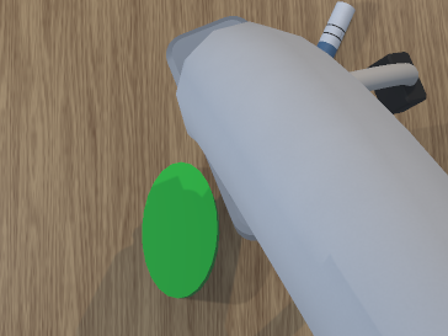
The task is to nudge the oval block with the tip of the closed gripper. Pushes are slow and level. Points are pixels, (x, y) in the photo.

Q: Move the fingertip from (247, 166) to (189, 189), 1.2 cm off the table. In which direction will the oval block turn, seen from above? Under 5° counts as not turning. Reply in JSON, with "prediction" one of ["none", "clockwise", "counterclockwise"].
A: {"prediction": "counterclockwise"}
